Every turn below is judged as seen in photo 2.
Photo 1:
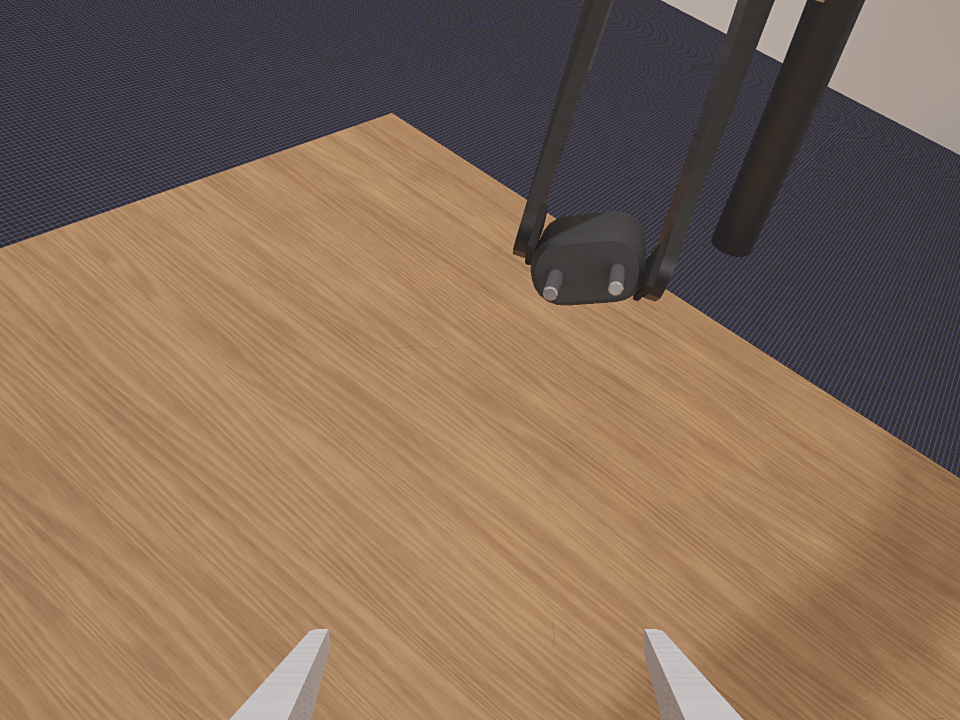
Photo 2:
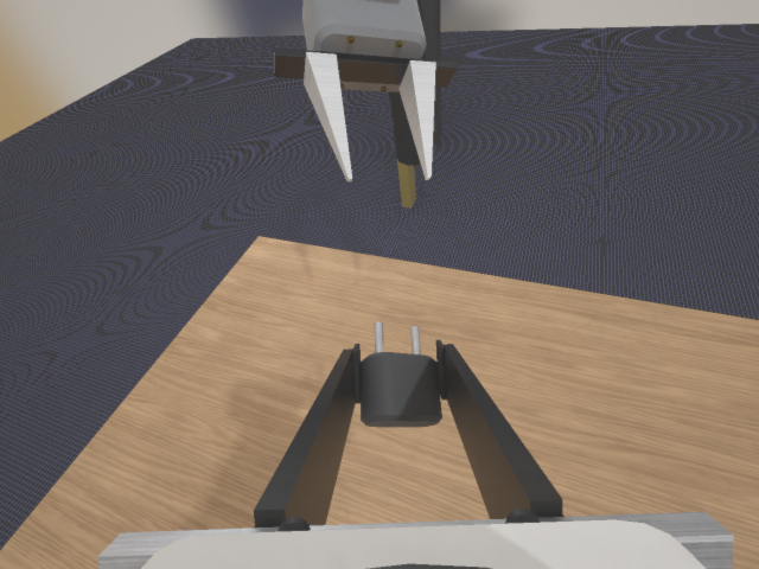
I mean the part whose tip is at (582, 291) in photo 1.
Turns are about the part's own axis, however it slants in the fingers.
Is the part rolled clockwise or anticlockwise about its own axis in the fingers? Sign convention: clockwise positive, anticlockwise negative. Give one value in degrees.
24

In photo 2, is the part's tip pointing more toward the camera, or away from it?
away

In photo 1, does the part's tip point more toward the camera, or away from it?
toward
